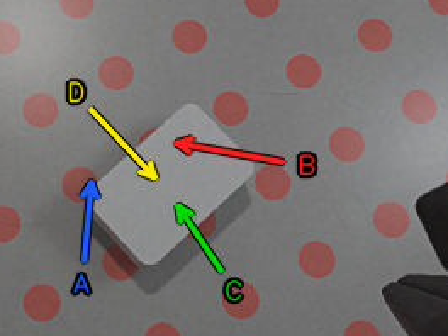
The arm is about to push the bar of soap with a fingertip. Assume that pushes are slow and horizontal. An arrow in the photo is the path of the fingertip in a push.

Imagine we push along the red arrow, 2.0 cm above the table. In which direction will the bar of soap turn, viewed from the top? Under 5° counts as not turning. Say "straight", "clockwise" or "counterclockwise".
counterclockwise
